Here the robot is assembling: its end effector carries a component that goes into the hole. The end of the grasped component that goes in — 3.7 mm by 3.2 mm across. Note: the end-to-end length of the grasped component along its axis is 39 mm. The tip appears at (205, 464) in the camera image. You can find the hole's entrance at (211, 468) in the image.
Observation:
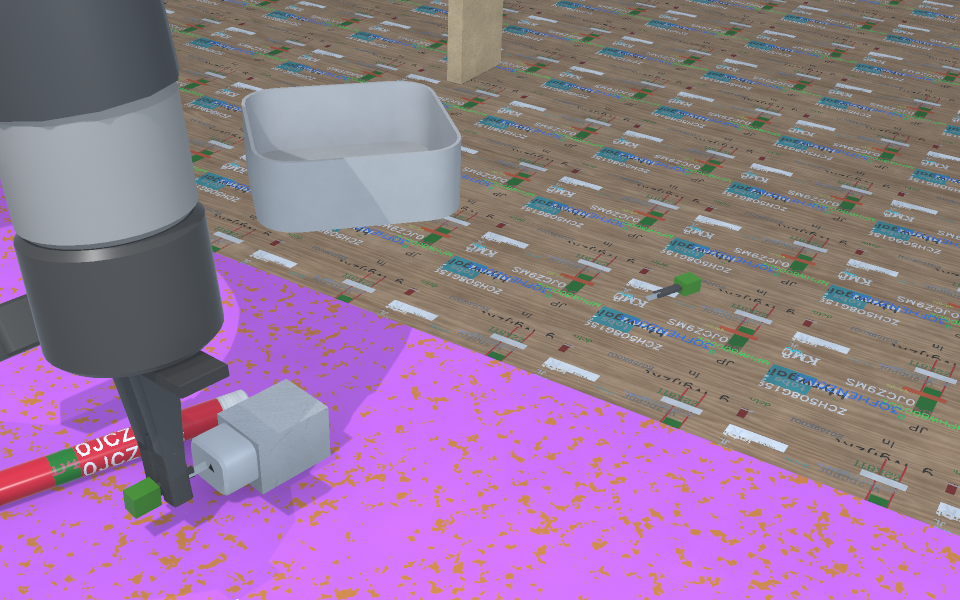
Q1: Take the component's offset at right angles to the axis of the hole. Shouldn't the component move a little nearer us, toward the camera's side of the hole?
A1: No
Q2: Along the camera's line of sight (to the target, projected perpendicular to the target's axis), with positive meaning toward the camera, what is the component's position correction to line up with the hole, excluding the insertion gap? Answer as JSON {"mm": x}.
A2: {"mm": -3.1}
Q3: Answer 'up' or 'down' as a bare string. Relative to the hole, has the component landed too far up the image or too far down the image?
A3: up
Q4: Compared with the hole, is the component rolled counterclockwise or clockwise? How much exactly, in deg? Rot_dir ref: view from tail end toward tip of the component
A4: Hard to tell from this view: probably between 51.0° clockwise and 6.0° counterclockwise. A closer look or another angle would help.
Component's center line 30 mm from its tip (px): (147, 495)
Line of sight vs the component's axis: 67.0°
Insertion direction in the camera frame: [0.69, -0.36, 0.63]
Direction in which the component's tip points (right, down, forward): [0.69, -0.36, 0.63]
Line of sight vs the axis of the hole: 66.9°
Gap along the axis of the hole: 2.9 mm
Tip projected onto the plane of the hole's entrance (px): (210, 461)
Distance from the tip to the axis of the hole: 4.2 mm
